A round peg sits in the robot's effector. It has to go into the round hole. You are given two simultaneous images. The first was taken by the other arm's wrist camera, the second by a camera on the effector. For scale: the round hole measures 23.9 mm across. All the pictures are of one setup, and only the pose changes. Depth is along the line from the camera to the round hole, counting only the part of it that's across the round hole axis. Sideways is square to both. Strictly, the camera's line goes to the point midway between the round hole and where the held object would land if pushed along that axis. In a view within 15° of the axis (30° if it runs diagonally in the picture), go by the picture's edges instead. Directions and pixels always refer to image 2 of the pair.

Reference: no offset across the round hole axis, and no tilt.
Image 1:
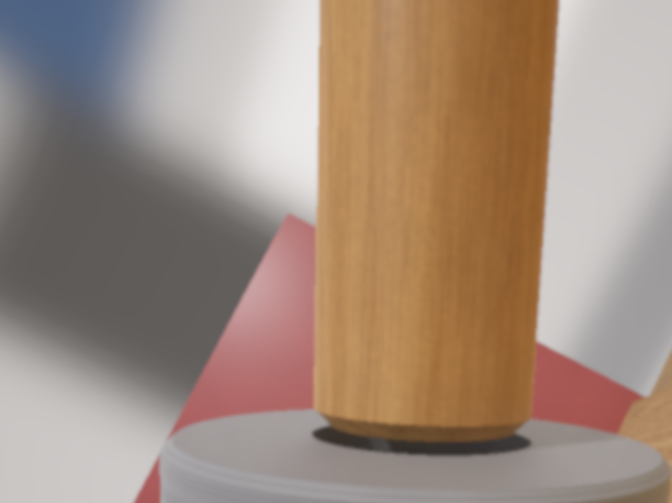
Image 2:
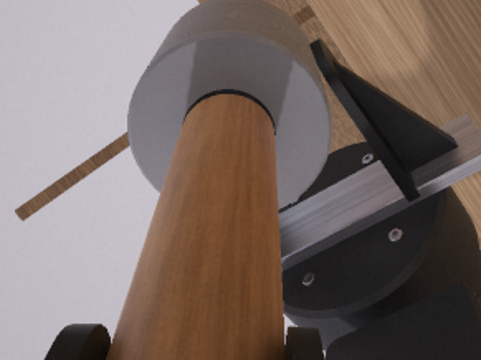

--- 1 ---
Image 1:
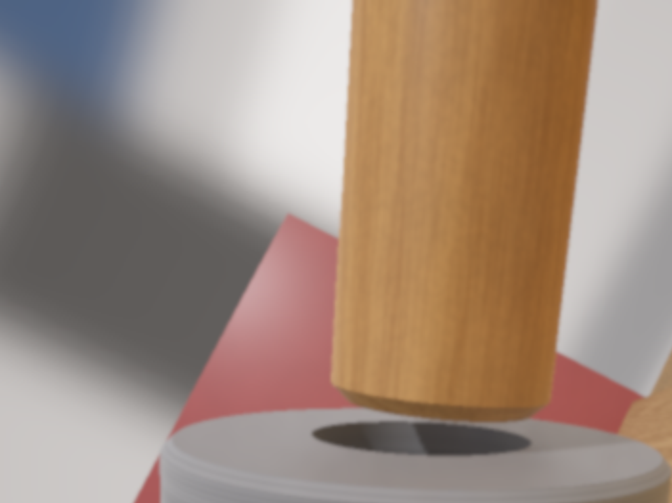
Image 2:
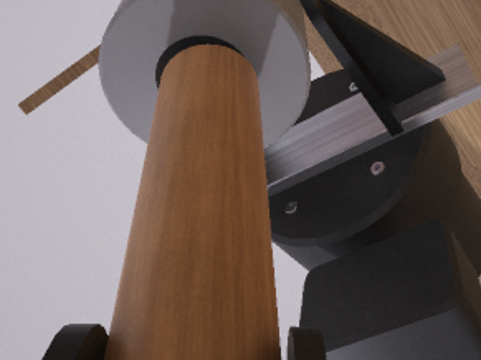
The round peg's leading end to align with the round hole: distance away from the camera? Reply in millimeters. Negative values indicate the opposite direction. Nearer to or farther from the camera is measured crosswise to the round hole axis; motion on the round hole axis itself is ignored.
1
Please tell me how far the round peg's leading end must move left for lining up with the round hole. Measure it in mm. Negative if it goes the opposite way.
2
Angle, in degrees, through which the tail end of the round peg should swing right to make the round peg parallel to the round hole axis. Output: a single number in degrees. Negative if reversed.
-3
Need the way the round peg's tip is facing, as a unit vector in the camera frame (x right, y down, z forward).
[-0.06, -0.55, 0.84]
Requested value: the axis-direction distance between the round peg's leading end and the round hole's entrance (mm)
3 mm

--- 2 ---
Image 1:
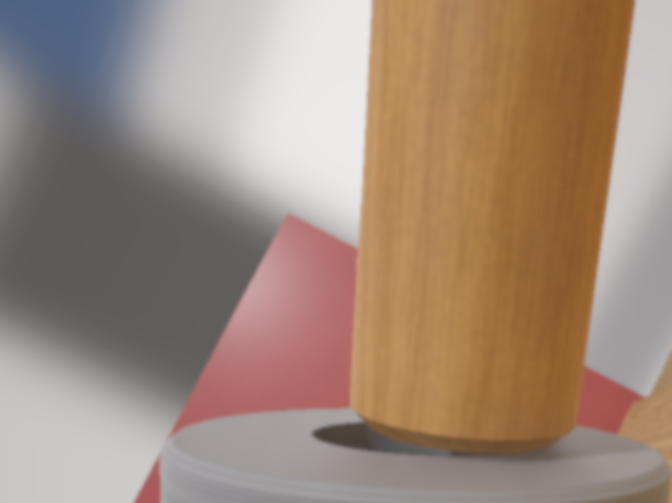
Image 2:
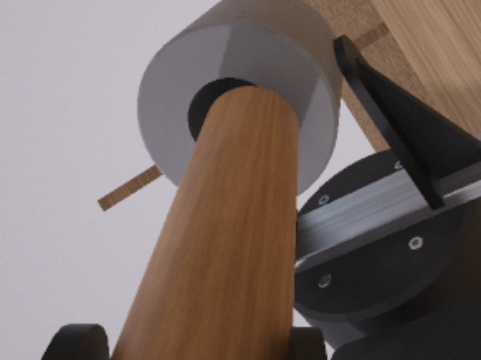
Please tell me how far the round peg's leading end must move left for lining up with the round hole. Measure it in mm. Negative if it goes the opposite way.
5
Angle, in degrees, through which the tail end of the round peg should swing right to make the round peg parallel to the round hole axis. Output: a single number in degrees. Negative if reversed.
-5
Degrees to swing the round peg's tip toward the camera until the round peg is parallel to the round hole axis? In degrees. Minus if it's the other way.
0
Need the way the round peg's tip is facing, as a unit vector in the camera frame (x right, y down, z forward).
[0.06, -0.41, 0.91]
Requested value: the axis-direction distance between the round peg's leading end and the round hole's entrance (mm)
2 mm

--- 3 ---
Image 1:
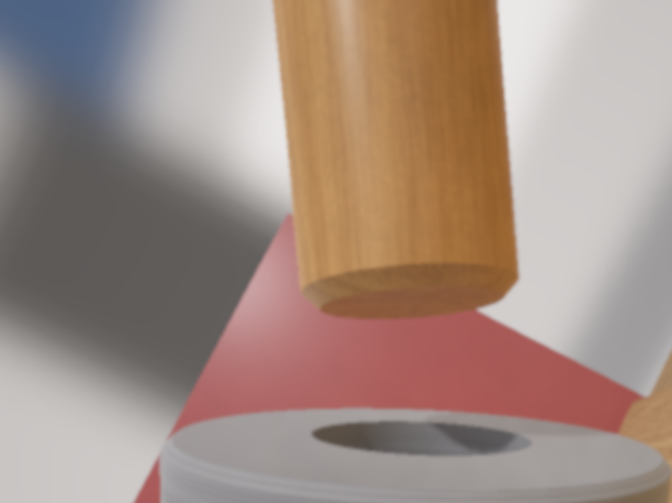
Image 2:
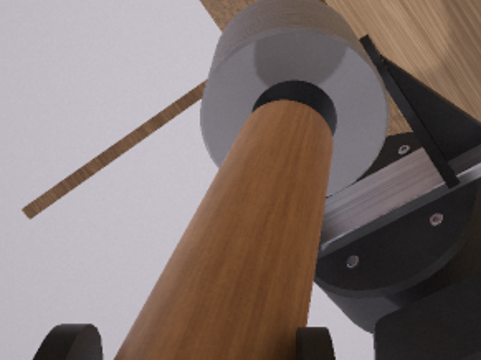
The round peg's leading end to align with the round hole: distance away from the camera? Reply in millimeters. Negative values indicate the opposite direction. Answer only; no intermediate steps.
1
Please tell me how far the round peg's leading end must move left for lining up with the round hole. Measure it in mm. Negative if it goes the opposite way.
-2
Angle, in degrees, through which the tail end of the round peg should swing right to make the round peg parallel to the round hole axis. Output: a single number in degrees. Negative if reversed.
10
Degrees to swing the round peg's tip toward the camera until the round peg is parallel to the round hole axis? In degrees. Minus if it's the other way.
2
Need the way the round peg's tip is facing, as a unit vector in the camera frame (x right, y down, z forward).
[0.16, -0.36, 0.92]
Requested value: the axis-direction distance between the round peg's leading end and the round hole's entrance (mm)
14 mm
